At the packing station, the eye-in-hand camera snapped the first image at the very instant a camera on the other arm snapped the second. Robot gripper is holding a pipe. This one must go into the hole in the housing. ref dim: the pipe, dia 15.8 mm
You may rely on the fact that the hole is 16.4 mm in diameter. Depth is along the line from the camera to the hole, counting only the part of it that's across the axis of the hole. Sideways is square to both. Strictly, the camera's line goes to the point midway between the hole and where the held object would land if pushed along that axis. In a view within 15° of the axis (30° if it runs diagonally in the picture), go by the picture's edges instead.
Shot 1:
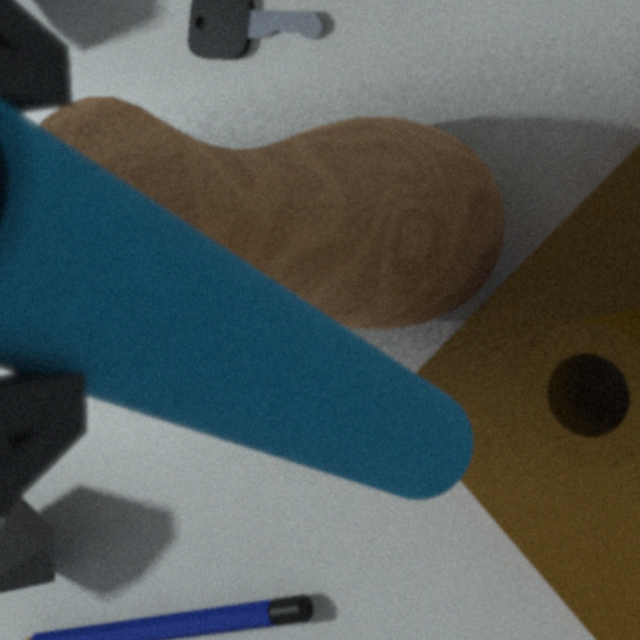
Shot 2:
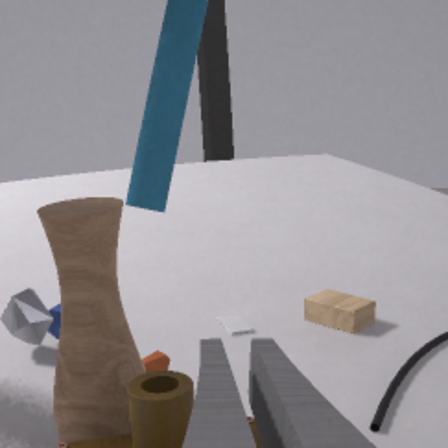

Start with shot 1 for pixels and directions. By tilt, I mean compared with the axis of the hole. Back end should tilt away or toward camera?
away
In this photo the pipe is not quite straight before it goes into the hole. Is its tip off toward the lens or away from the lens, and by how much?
Away from the lens, 14°
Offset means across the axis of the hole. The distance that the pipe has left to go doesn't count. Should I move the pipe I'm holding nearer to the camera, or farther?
I should move it nearer.
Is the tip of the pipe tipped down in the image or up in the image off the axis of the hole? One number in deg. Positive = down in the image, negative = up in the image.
13
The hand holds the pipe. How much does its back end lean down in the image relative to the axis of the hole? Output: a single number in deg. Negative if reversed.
-13
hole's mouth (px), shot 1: (587, 395)
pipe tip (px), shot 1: (418, 442)
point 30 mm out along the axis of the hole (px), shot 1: (538, 416)
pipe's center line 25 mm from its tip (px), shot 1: (358, 414)
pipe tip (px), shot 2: (145, 208)
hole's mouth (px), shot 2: (160, 384)
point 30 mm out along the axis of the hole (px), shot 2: (154, 318)
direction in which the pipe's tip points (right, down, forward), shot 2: [-0.20, 0.96, 0.19]
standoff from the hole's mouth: 75 mm
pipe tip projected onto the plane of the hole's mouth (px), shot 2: (159, 380)
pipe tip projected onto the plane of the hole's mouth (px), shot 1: (575, 381)
